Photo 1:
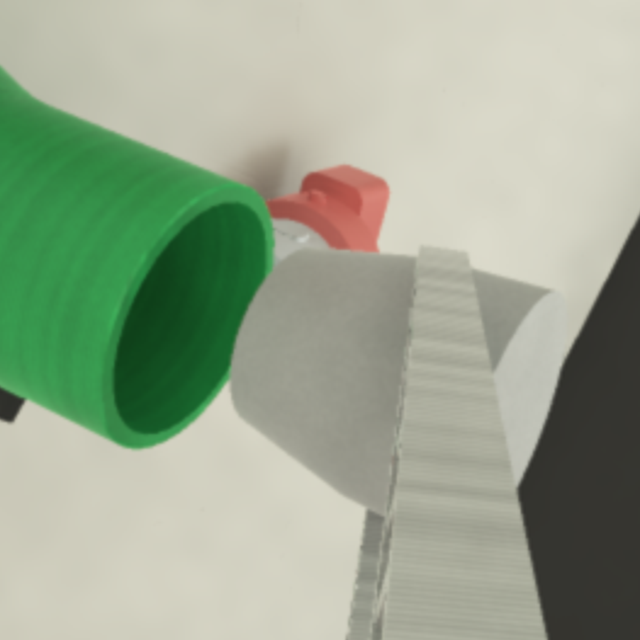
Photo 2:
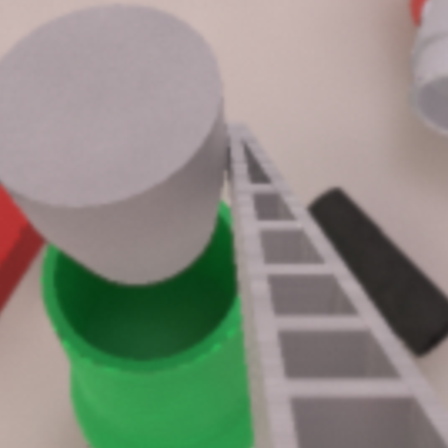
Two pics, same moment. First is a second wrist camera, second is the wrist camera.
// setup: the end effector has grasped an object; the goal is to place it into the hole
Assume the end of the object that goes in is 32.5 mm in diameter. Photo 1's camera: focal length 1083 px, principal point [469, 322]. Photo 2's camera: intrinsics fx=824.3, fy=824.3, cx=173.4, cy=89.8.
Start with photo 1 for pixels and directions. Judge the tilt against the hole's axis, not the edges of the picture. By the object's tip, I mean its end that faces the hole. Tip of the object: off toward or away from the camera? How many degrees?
Away, 4°
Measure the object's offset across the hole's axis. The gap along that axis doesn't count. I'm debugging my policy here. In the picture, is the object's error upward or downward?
Upward
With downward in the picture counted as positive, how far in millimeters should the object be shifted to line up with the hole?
+2.8 mm
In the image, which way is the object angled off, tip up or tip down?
Tip down
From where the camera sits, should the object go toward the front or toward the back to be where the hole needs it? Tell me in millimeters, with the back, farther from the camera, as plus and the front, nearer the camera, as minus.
-2.9 mm
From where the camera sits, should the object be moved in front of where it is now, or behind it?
in front
